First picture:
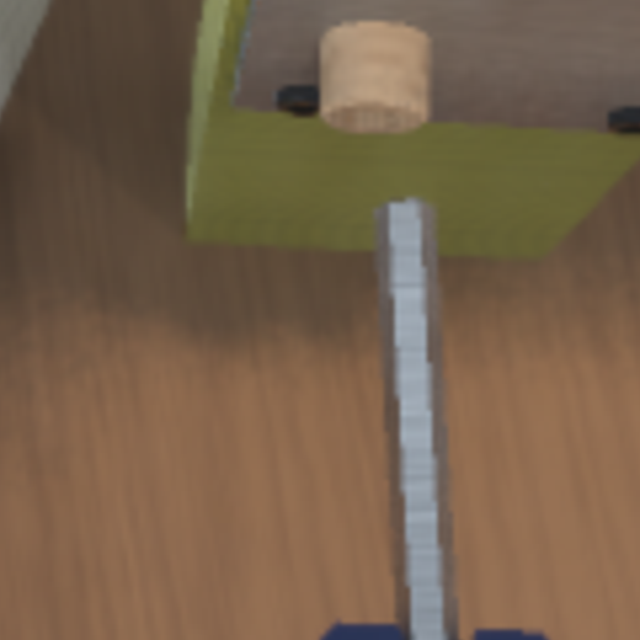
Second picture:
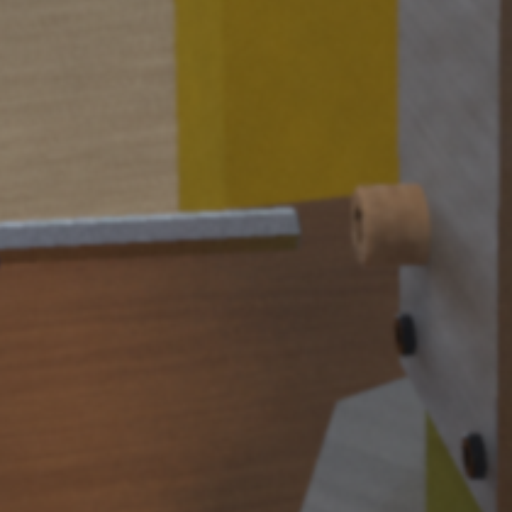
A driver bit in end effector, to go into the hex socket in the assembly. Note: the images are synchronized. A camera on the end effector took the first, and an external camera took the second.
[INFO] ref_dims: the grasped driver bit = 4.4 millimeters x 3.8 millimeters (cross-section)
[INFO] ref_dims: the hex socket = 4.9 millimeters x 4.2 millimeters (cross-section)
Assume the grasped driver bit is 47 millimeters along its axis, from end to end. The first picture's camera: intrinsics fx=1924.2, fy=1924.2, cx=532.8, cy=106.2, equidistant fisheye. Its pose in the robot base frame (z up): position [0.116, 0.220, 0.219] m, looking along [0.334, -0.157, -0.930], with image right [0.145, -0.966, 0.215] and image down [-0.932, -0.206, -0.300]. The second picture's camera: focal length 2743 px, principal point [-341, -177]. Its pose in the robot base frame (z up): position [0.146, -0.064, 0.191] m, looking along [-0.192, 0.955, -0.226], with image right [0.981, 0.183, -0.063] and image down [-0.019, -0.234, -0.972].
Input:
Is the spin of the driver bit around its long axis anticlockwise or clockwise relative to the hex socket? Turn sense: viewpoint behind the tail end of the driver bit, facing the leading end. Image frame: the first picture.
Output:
Anticlockwise
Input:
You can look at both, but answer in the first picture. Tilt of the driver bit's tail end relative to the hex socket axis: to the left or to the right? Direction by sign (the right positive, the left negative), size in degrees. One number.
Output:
4
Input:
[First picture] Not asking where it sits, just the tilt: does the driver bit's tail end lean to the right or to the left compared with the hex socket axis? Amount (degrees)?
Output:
Right, 4°
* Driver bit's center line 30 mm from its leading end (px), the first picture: [426, 612]
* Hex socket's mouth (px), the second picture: [358, 227]
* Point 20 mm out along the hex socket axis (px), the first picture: [368, 382]
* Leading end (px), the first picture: [404, 204]
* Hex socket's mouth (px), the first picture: [373, 119]
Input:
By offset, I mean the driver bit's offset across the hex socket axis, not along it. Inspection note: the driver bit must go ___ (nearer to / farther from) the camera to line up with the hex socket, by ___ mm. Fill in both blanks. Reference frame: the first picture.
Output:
Farther from, 0.8 mm
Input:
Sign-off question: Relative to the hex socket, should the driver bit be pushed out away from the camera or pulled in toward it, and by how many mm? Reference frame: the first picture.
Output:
Out away from the camera, 0.8 mm
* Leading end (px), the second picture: [296, 228]
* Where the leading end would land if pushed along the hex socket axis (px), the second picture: [363, 225]
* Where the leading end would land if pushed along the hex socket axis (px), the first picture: [405, 117]
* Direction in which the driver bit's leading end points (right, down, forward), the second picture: [1.00, -0.05, 0.02]
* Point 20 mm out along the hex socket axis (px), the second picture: [163, 236]
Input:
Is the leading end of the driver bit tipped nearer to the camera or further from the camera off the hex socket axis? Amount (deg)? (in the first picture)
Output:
Further, 1°
